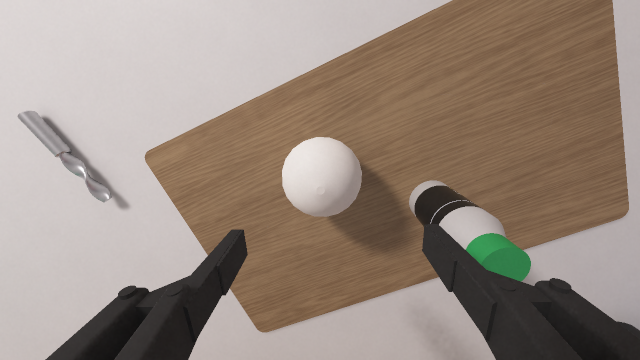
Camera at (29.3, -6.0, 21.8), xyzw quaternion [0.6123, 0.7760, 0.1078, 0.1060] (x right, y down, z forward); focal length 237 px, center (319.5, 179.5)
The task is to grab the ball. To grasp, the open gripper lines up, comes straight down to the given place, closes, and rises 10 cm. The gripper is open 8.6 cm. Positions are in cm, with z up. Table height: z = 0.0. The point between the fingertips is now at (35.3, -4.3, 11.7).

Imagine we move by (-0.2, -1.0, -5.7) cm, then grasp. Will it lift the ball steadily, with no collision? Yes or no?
No
